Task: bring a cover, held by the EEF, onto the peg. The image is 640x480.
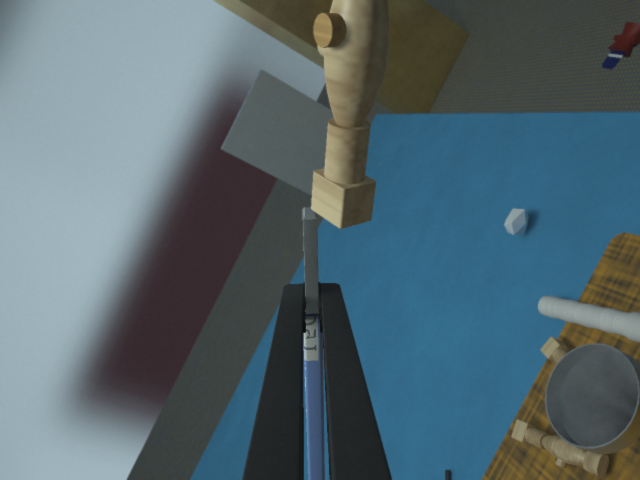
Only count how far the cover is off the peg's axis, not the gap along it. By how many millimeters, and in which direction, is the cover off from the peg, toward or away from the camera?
9.1 mm toward the camera

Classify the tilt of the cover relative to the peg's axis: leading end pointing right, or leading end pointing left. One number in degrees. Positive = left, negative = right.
5

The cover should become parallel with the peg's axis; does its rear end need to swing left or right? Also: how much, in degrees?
5° left

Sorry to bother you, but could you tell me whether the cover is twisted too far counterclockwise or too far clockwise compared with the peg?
Counterclockwise

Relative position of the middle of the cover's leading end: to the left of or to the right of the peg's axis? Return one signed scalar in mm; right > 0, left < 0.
8.3
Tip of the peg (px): (309, 211)
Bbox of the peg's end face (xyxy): [303, 206, 316, 216]
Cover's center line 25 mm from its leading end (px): (349, 120)
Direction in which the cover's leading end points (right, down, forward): [-0.07, 0.88, 0.48]
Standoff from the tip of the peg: 3.3 mm
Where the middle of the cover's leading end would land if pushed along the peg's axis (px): (340, 226)
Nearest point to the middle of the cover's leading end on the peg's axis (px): (309, 200)
